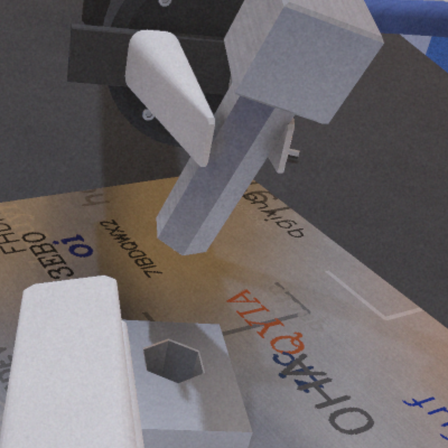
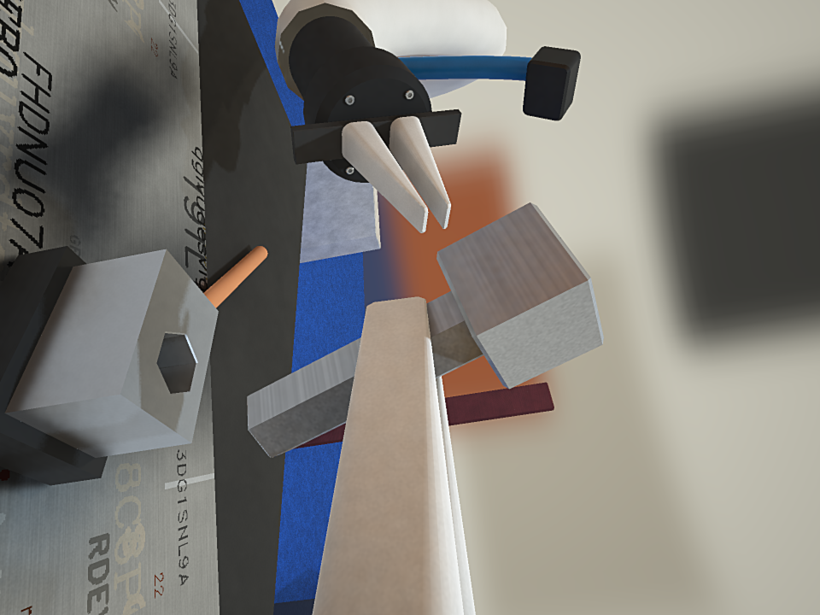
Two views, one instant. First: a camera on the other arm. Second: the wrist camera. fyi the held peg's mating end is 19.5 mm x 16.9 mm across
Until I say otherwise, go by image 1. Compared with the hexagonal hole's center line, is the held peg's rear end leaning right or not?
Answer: Yes
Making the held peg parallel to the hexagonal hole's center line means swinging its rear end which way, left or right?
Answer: Left
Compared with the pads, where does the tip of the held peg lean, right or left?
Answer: Left
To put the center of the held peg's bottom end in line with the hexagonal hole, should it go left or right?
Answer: Right
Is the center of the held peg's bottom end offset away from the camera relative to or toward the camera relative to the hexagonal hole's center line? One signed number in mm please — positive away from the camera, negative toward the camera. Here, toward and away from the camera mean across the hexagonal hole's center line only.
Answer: 24.7
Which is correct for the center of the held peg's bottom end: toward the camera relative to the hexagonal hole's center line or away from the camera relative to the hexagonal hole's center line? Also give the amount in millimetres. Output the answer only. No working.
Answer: Away, 24.7 mm
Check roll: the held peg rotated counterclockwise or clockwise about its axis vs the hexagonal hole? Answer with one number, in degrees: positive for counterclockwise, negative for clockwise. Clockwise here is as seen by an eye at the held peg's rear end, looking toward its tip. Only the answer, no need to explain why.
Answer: -2
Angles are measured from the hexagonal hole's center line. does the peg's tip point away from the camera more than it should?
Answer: yes
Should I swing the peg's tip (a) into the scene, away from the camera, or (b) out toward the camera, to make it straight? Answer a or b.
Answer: b
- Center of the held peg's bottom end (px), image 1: (180, 235)
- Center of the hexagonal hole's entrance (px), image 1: (173, 360)
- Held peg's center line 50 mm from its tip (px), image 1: (254, 113)
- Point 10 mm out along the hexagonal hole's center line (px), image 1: (178, 335)
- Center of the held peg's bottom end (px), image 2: (266, 425)
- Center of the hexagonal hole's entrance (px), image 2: (178, 362)
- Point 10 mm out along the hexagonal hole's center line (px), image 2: (210, 357)
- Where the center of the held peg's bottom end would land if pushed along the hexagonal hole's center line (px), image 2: (157, 441)
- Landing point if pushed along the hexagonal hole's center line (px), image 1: (165, 312)
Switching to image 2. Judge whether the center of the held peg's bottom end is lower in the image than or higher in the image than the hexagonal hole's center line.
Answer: Lower
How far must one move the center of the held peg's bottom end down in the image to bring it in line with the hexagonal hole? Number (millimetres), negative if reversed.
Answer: -21.2
